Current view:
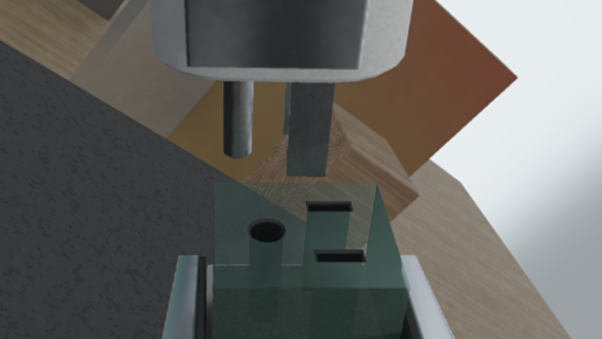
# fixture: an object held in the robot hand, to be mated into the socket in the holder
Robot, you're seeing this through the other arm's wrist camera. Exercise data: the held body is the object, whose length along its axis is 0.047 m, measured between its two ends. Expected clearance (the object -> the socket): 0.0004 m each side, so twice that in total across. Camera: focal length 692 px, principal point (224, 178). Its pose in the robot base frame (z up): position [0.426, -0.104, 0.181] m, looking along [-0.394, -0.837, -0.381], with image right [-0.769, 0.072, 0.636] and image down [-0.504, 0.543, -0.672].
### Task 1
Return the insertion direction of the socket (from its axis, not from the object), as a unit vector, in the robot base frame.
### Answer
[-0.64, -0.04, -0.77]
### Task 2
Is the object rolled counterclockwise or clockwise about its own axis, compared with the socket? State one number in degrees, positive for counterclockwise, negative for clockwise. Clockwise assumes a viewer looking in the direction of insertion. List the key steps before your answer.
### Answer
Across its tip, its midline runs from (223, 152) to (321, 154)
Matched to the socket, that would run from (223, 153) to (321, 153)
So it's rolled about 2° clockwise
So: -2
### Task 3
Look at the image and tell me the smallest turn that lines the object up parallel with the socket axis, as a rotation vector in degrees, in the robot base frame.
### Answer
[0, 0, 0]
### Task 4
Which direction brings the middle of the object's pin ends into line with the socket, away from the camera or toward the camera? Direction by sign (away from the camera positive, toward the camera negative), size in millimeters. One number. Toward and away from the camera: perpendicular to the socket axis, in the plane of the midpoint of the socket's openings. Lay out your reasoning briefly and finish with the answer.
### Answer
Tip at (272, 153), socket at (302, 230)
Gap along the axis ≈ 8.6 mm
Pushed straight in, it lands at (270, 194)
Its miss has a component of 32.9 px away from the camera
Scale that way ≈ 3.62 px/mm
Offset = 32.9 / 3.62 = 9.1 mm
So: -9.1
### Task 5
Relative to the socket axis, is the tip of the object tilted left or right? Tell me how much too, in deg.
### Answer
0°
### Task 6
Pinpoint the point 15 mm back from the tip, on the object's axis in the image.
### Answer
(276, 72)
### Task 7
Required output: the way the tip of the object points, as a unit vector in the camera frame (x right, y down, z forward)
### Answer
[0.00, 0.82, 0.57]
